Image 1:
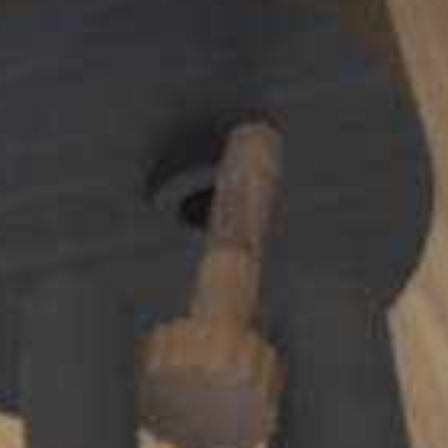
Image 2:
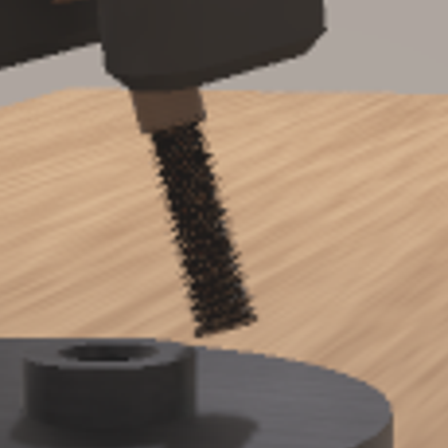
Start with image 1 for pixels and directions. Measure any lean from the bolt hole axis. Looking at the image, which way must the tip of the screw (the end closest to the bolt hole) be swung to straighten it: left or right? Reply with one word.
left
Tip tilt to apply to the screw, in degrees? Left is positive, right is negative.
+15°
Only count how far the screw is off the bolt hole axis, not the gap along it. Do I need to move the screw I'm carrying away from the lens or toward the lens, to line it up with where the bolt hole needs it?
I need to move it away from the lens.
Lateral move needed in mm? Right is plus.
-5.6 mm
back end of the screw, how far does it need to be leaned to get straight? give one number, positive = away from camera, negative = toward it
-2°
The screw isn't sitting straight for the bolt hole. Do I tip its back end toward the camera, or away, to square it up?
Toward
